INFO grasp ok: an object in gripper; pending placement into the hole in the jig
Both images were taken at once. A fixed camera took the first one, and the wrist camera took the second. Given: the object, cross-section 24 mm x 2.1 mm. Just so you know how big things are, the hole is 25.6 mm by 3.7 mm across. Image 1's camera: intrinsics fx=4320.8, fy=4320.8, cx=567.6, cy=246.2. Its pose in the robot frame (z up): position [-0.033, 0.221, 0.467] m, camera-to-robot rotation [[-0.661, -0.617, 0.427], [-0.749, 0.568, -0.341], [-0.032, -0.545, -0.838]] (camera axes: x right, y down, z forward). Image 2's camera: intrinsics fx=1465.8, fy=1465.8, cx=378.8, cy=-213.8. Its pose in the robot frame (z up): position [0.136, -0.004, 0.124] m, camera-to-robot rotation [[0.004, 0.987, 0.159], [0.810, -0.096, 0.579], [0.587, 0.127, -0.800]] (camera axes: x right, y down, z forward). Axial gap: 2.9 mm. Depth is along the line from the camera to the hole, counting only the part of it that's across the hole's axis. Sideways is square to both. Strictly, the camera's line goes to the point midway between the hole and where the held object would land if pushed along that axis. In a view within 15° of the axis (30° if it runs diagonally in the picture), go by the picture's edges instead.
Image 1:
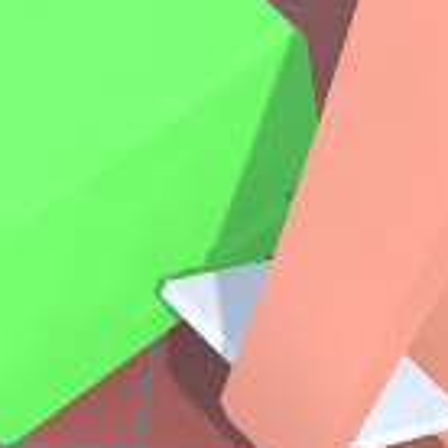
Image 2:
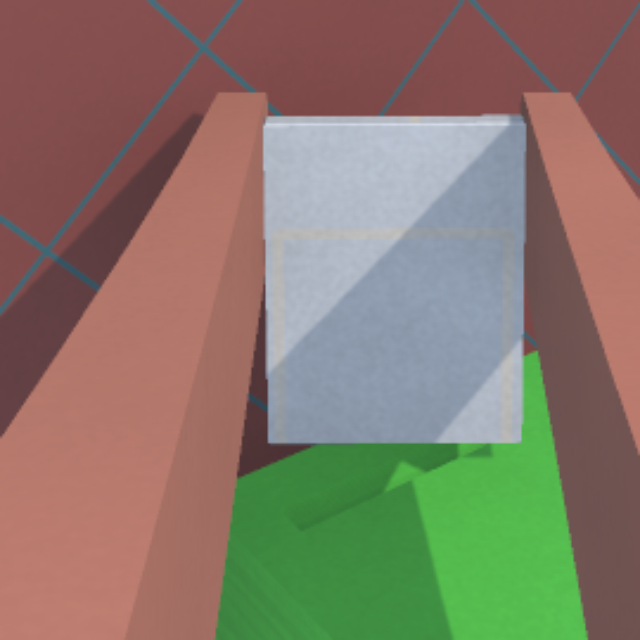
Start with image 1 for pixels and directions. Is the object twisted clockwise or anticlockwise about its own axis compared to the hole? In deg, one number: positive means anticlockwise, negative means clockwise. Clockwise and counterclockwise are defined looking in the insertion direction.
-36
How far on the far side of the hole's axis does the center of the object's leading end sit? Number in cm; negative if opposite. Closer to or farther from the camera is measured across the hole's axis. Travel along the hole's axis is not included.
0.1
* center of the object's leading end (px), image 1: [231, 272]
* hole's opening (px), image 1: [213, 256]
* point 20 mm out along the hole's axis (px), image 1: [317, 358]
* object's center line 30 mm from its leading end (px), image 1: [388, 427]
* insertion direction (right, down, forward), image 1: [-0.66, -0.62, 0.43]
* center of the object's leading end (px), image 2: [394, 438]
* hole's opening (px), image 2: [403, 468]
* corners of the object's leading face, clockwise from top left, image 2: [270, 432], [519, 431], [521, 444], [268, 445]
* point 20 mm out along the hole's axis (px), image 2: [402, 272]
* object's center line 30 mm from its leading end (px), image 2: [394, 140]
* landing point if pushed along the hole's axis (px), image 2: [395, 465]
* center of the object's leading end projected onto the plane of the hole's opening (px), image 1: [216, 258]
